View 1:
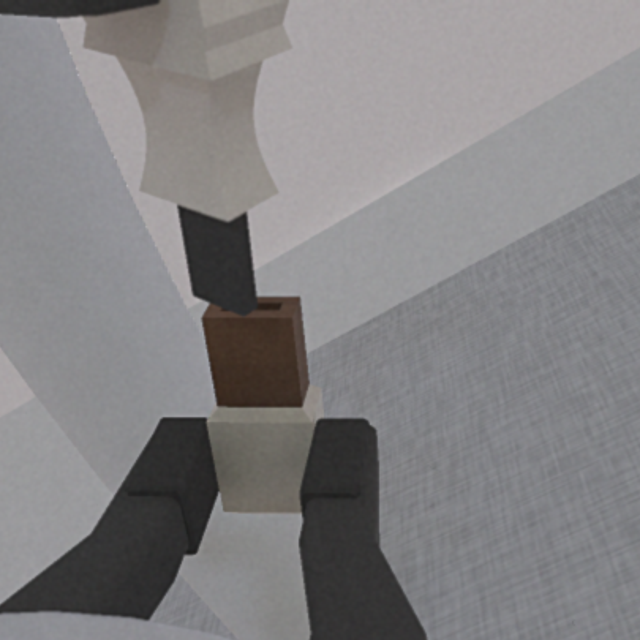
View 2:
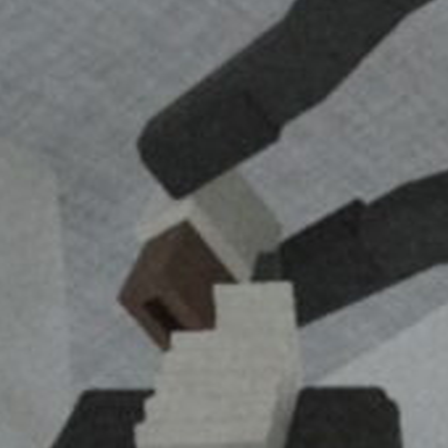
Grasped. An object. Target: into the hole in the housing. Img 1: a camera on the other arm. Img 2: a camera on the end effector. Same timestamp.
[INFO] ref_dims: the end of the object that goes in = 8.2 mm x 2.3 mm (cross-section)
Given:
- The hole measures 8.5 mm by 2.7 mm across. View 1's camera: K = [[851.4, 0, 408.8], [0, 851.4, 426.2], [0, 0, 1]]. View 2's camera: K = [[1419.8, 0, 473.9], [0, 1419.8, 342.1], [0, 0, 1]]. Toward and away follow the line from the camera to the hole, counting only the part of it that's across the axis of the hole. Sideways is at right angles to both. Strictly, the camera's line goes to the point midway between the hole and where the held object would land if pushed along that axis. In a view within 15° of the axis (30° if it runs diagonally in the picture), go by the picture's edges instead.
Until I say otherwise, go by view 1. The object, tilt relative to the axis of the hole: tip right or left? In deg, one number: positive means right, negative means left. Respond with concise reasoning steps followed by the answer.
Tip at (225, 302)
30 mm back along its center line: (186, 32)
If it were straight, that would be at (180, 24)
The difference has a component of 4.8 px right
At about 10.55 px/mm, that's 4.8 / 10.55 = 0.5 mm
Its back end leans asin(0.5 / 30) = 1° that way, so its tip points left
=> -1

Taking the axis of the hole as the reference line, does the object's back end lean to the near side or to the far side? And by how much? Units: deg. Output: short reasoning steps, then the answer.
If it were straight, the object would be seen about 66° from end-on
It's seen about 59° from end-on
Its back end leans 66 - 59 = 7° to the near side, so its tip points to the far side
=> 7 degrees to the near side

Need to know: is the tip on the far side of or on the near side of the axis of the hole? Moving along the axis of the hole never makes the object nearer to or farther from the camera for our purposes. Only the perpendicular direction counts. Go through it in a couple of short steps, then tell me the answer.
View 1: tip at (225, 302), hole at (251, 306)
View 2: tip at (272, 283), hole at (170, 324)
Let g be the gap along the axis, d the offset away from view 1's camera, and s the offset to the right in view 1
s ≈ -3.3 mm
In view 1 it looks 0.8 mm out along the axis: 0.91 g + 0.42 d + 0.01 s = 0.8
In view 2 it looks -8.9 mm out along the axis: 0.58 g + 0.79 d - 0.23 s = -8.9
Solving: g = 9.9 mm, d = -19.5 mm
=> near side

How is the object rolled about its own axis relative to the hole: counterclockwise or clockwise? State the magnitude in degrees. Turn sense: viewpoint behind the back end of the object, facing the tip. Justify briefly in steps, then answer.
Across its tip, its midline runs from (218, 306) to (231, 298)
Matched to the hole, that would run from (223, 307) to (227, 297)
So it's rolled about 30° clockwise
=> 30 degrees clockwise

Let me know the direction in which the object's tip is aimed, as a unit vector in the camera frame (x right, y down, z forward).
[-0.02, 0.76, 0.64]

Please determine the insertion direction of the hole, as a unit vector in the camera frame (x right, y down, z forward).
[0.03, 0.83, 0.55]

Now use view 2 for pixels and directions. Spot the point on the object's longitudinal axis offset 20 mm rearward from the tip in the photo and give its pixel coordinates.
(251, 364)

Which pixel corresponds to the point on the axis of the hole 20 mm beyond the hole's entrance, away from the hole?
(130, 417)

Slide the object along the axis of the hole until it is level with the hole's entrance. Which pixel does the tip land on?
(286, 241)

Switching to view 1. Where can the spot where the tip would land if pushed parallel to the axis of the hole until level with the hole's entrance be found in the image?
(236, 376)

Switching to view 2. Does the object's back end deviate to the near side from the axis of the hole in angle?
yes

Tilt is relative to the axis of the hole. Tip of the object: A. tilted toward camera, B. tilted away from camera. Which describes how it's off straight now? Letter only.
B

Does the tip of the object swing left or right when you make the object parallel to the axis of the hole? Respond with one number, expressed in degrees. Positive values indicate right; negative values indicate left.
1

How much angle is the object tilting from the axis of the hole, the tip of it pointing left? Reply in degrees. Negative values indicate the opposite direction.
1

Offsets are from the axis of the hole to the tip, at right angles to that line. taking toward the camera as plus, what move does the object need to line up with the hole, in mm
-17.6 mm
